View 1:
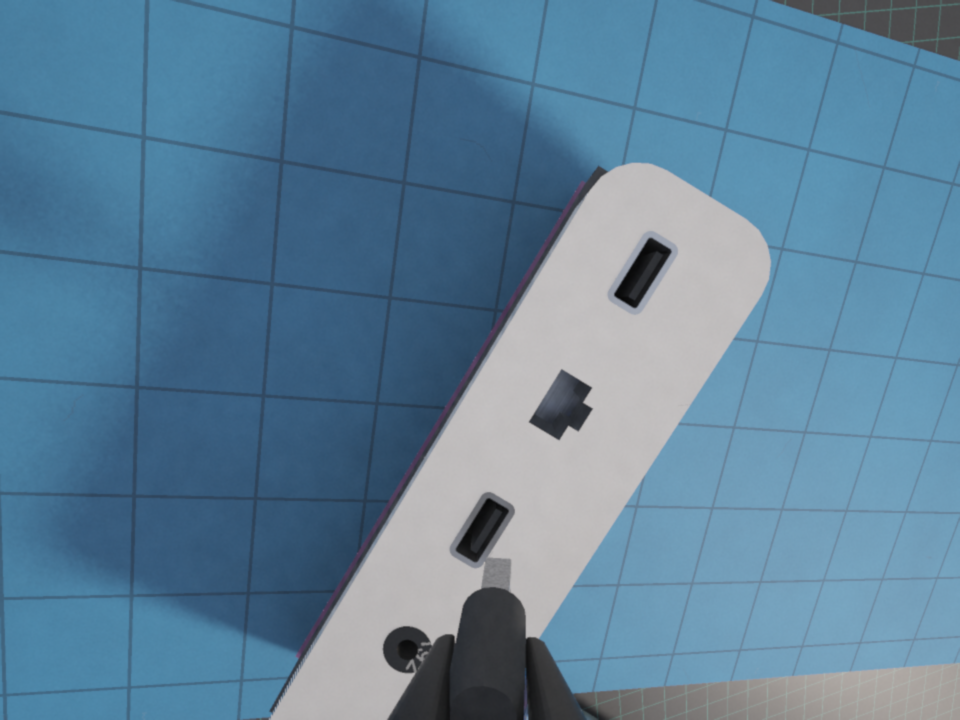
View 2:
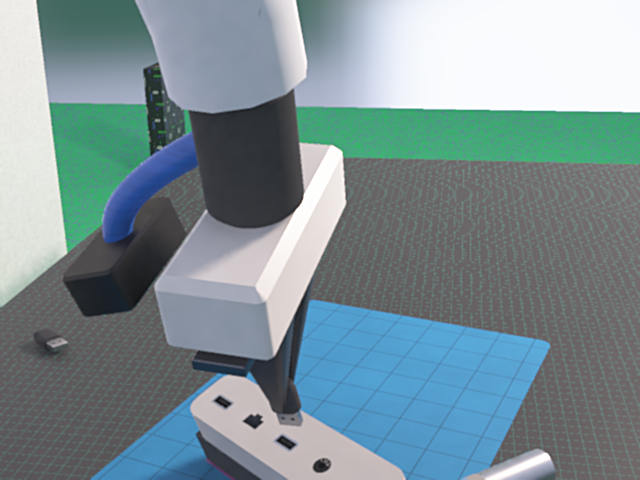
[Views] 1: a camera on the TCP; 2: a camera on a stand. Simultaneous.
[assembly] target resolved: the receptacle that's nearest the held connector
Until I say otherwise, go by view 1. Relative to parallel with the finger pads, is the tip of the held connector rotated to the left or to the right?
right
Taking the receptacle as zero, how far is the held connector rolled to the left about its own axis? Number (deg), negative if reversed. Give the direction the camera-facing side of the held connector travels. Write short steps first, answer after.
Across its tip, its midline runs from (485,588) to (511,590)
Matched to the receptacle, that would run from (486,582) to (509,595)
So it's rolled about 30° to the left
Final answer: 30
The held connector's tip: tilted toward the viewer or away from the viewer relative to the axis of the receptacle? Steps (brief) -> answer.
If it were straight, the held connector would be seen about 27° from end-on
It's seen about 32° from end-on
Its tail end leans 32 - 27 = 5° away from the viewer, so its tip points toward the viewer
Final answer: toward
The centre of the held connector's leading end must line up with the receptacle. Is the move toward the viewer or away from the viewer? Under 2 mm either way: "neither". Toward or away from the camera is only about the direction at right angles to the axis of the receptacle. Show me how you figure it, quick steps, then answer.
View 1: tip at (497,589), receptacle at (482,530)
View 2: tip at (291,422), receptacle at (285,442)
Let g be the gap along the axis, d the offset away from view 1's camera, and s the offset to the right in view 1
s ≈ 3.2 mm
In view 1 it looks 9.6 mm out along the axis: 0.37 g + 0.93 d - 0.03 s = 9.6
In view 2 it looks 8.2 mm out along the axis: 0.73 g - 0.39 d + 0.56 s = 8.2
Solving: g = 11.8 mm, d = 5.7 mm
Final answer: toward
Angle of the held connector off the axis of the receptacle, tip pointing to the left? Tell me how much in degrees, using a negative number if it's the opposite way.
-3
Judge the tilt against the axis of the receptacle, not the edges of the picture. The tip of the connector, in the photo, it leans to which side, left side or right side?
right
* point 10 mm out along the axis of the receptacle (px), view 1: (480,552)
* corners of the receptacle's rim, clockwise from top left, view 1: (487,496), (510,510), (476,563), (454,550)
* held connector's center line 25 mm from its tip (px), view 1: (486,696)
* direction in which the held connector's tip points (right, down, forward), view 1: [0.09, -0.18, 0.98]
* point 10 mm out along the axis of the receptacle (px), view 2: (280,429)
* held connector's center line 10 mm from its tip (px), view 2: (287,409)
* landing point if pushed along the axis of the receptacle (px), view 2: (297,438)
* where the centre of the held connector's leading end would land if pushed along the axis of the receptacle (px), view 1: (497,559)
